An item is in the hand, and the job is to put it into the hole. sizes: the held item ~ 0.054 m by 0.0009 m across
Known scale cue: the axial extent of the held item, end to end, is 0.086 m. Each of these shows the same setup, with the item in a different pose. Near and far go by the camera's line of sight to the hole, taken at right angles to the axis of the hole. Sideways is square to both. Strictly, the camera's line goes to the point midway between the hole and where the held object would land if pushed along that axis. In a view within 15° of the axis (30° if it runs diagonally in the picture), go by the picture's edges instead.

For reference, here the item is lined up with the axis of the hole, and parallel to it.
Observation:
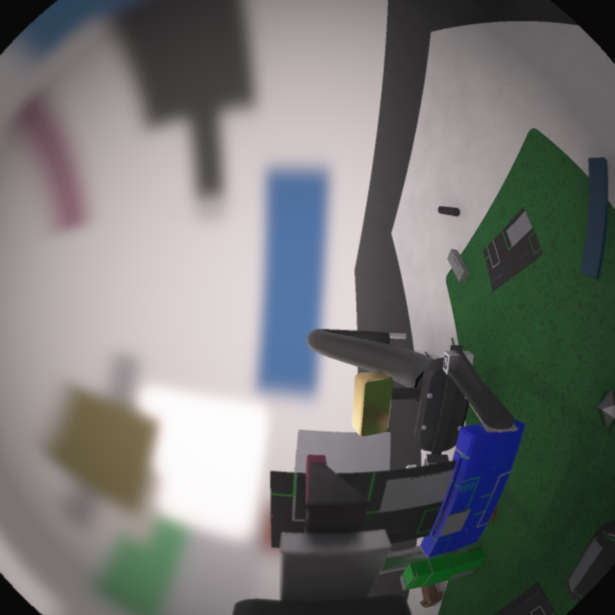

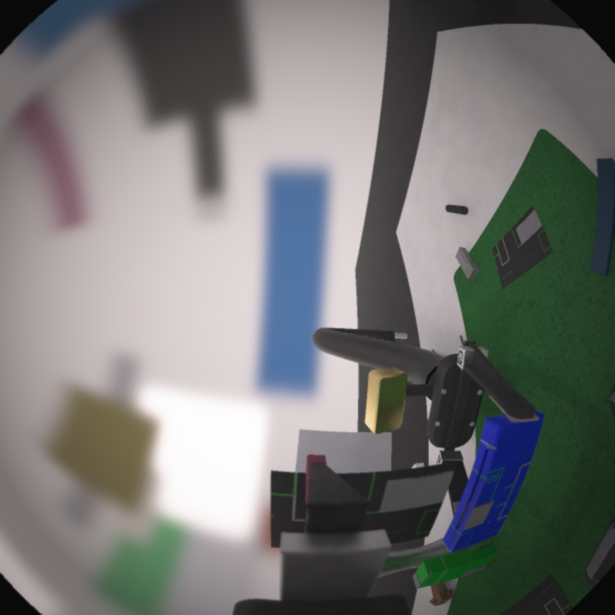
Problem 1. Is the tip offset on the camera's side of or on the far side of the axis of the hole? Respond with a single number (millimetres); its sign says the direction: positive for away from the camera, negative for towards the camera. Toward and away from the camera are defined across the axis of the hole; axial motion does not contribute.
6.1
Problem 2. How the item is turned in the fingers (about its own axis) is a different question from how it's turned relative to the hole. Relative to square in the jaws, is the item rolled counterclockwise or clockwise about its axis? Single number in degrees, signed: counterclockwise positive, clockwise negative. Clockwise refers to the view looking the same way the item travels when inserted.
0.0
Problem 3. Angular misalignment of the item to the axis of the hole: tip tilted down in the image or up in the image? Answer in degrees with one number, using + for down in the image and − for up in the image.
0.3
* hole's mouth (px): (471, 493)

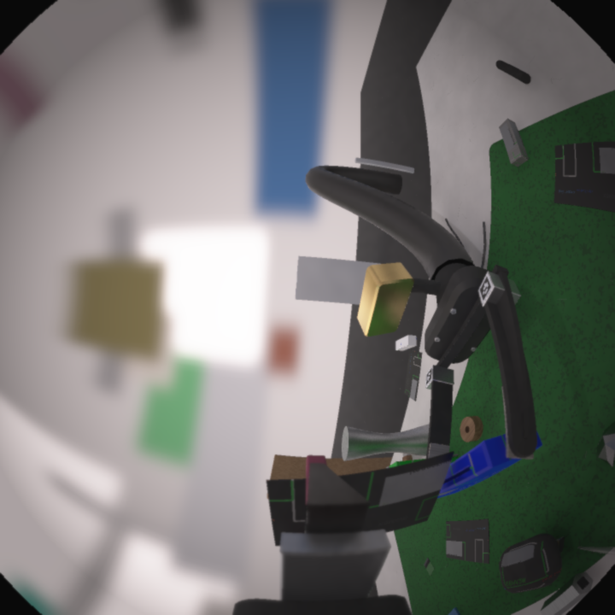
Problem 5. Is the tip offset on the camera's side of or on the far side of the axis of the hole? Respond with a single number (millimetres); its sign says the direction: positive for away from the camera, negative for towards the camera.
-0.3
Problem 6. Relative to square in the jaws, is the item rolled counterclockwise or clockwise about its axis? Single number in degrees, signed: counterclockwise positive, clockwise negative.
-7.2
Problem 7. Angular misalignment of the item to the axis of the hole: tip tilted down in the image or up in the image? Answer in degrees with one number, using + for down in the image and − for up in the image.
-3.8
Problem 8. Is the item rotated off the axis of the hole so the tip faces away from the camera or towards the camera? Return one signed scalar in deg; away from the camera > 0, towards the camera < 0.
0.6
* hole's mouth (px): (440, 483)

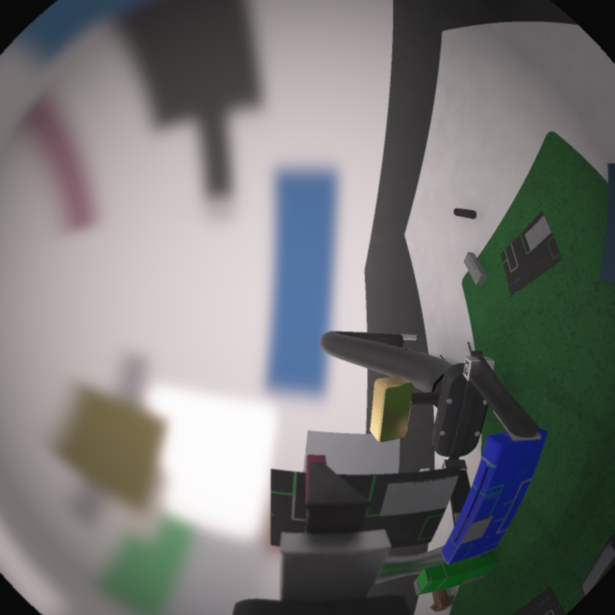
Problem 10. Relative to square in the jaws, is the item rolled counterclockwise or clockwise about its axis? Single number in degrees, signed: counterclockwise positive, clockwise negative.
0.0
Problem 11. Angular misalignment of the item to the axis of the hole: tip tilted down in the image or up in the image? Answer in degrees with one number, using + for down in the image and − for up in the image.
1.8
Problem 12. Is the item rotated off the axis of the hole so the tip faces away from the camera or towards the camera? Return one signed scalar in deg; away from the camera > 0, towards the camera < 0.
-1.4
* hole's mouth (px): (470, 509)

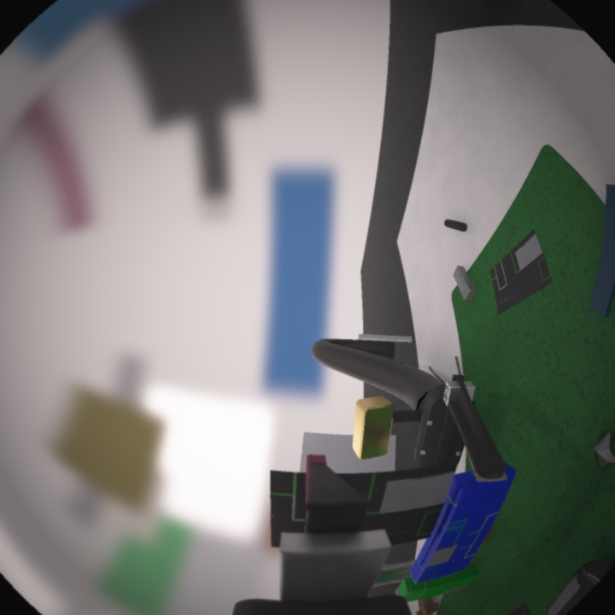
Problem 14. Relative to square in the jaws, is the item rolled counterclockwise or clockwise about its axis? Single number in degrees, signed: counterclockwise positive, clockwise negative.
0.0
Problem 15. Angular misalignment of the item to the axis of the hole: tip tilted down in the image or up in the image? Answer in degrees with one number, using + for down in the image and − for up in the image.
0.0
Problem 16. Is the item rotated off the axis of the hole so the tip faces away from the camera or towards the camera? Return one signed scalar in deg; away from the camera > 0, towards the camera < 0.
0.0
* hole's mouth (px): (434, 538)

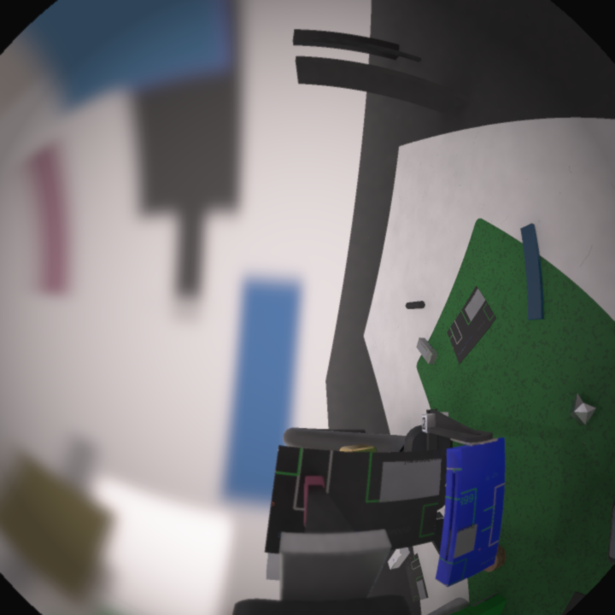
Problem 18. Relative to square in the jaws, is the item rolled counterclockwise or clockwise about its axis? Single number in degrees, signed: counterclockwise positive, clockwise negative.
28.4
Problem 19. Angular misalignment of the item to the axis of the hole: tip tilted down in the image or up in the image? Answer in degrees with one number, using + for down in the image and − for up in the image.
3.5
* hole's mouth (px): (451, 519)

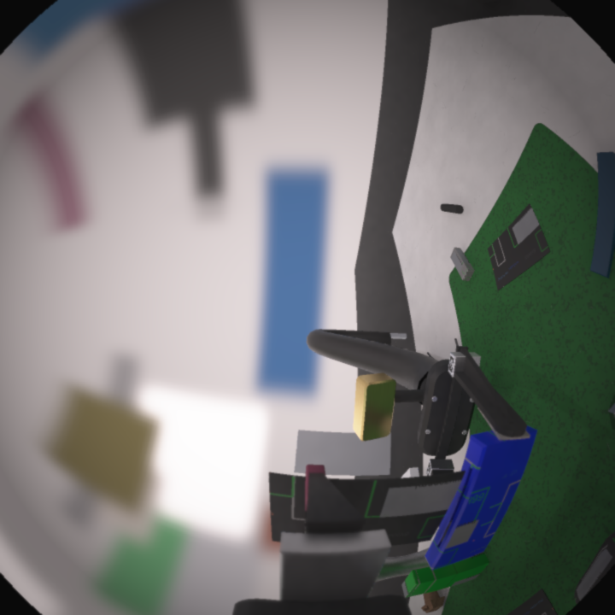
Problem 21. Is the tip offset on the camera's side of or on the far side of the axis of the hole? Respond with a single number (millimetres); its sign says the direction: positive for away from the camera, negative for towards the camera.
2.1
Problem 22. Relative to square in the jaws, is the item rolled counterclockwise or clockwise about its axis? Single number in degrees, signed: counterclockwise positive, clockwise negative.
-6.3
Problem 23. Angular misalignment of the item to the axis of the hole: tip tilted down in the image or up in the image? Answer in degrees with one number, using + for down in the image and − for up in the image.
4.5
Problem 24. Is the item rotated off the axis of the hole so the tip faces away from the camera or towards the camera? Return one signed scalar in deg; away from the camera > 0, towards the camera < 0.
-3.8
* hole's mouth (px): (453, 512)

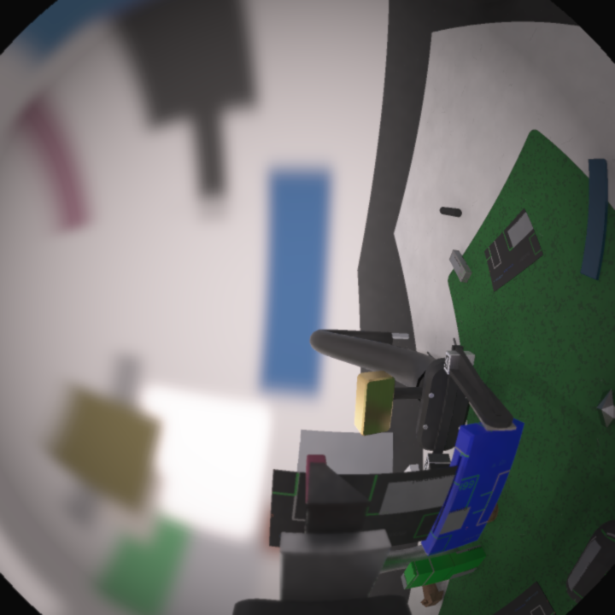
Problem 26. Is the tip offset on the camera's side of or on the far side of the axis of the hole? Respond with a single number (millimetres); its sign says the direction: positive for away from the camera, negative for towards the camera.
-0.1
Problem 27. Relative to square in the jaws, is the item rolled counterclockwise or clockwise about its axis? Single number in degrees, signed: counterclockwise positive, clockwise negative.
0.0
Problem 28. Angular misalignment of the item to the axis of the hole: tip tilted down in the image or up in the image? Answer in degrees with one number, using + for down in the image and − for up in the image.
1.8
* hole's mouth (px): (446, 499)
